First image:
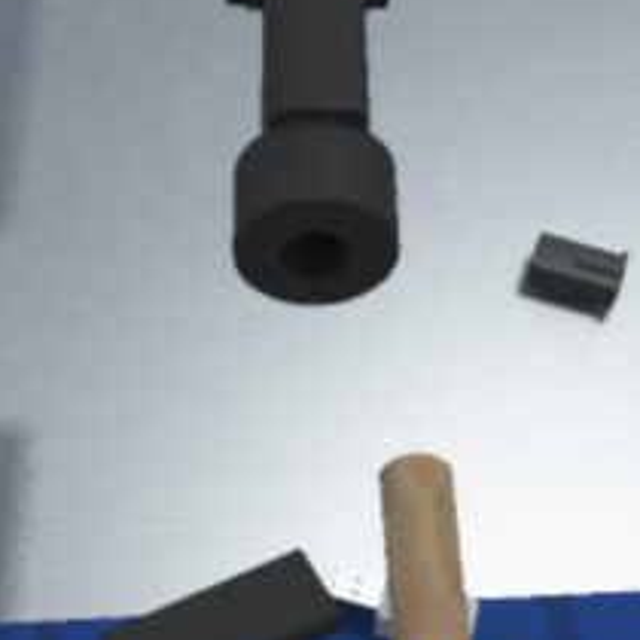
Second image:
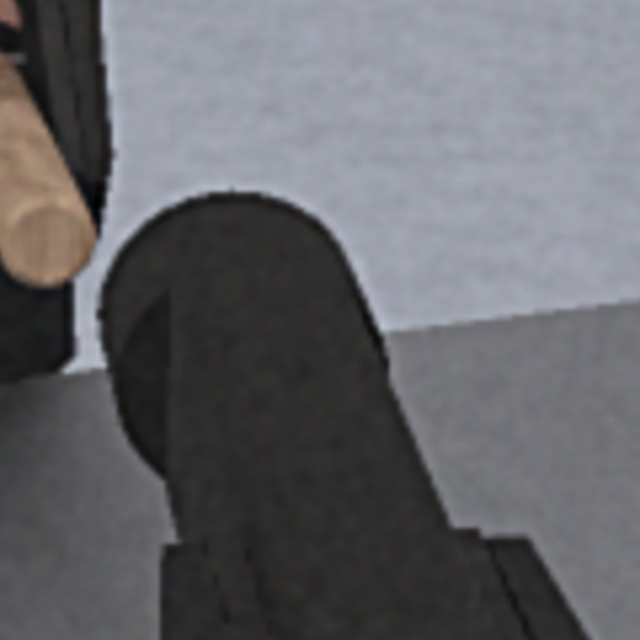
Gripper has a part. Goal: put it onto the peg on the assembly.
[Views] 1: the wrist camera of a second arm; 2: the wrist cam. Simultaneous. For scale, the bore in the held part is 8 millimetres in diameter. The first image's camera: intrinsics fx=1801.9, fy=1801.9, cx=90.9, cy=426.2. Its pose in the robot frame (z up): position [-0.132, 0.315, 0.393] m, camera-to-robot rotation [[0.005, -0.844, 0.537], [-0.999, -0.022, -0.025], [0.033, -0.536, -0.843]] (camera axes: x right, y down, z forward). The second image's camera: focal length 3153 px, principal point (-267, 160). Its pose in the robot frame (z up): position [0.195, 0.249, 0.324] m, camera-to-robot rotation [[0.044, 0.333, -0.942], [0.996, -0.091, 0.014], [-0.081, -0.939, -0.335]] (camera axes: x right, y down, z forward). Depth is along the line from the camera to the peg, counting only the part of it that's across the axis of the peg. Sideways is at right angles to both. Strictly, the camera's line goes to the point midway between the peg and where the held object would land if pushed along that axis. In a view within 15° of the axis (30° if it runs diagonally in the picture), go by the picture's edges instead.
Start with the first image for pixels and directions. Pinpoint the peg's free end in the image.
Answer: (414, 466)
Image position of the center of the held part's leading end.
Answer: (315, 255)
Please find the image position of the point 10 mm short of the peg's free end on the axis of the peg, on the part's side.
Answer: (407, 384)
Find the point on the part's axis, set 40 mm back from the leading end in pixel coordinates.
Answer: (310, 6)
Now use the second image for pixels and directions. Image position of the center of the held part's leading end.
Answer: (226, 309)
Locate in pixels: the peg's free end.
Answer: (48, 244)
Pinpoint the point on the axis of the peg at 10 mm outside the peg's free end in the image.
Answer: (66, 284)
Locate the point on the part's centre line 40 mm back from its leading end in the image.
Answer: (322, 594)
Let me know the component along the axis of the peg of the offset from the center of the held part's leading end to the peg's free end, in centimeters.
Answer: 2.48 cm
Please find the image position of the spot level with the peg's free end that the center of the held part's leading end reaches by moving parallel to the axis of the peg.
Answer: (166, 205)
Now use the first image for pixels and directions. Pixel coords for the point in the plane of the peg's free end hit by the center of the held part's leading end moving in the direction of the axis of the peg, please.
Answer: (328, 454)
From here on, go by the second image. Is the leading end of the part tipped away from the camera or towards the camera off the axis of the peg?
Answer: Towards
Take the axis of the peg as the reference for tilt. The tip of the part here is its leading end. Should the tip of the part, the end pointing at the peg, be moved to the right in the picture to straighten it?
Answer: No
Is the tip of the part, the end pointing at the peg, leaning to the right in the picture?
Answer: Yes
